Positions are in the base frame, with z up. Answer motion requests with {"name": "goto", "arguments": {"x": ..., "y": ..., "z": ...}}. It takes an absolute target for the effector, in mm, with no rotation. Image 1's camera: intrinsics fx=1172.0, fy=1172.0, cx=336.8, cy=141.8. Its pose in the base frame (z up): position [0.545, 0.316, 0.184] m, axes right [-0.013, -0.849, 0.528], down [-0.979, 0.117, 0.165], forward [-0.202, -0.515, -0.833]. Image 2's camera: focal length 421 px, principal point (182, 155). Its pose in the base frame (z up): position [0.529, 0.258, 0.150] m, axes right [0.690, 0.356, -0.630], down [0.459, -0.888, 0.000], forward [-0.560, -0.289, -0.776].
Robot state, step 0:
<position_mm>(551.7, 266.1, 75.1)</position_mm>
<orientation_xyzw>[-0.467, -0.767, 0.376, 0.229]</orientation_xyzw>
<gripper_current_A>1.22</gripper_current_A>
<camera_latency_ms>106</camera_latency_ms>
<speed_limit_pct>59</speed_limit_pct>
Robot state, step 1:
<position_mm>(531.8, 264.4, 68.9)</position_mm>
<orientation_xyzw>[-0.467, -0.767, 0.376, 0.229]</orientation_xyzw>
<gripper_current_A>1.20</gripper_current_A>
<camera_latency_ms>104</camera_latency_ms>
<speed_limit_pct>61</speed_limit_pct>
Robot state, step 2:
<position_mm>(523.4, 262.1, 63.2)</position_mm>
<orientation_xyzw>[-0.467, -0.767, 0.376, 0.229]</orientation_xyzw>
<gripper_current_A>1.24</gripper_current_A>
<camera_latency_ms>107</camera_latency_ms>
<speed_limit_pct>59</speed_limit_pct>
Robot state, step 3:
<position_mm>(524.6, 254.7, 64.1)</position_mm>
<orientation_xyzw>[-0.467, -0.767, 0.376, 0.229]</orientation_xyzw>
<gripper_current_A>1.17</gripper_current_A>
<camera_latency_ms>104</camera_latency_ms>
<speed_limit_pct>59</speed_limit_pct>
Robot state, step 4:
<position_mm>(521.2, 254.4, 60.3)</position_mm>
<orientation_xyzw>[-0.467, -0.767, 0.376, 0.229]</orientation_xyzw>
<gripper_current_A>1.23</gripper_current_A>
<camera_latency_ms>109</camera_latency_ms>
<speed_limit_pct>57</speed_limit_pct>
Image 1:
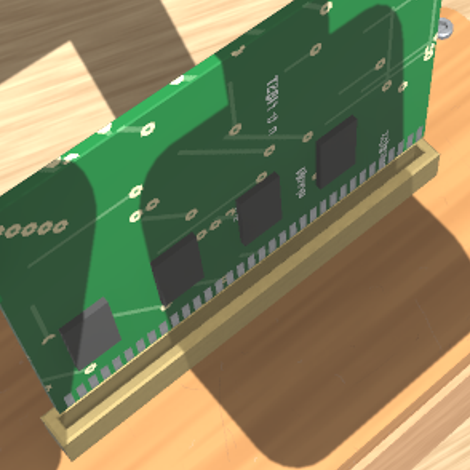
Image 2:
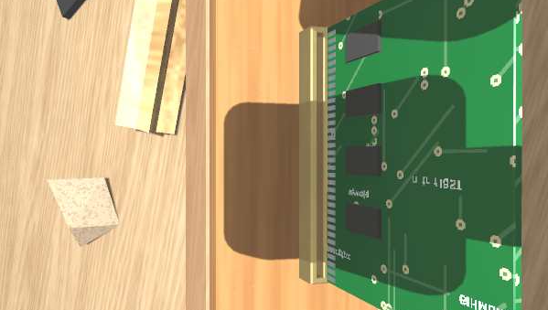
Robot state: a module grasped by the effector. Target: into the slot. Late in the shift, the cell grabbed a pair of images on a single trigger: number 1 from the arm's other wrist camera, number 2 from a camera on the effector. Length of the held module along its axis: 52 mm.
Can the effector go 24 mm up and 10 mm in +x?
{"name": "goto", "arguments": {"x": 531.2, "y": 254.4, "z": 84.3}}
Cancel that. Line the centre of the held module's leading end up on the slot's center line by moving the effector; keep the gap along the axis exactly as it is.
{"name": "goto", "arguments": {"x": 521.2, "y": 254.4, "z": 60.3}}
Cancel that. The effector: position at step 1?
(531.8, 264.4, 68.9)
